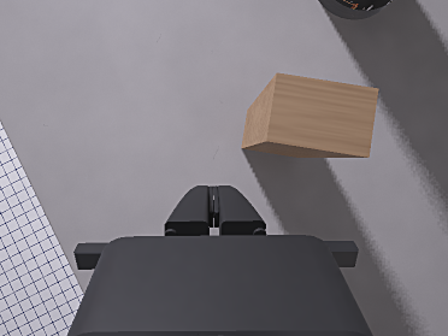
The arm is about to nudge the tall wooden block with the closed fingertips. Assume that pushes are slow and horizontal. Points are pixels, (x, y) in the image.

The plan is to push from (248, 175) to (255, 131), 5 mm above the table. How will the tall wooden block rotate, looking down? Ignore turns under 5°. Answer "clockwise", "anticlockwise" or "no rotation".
clockwise
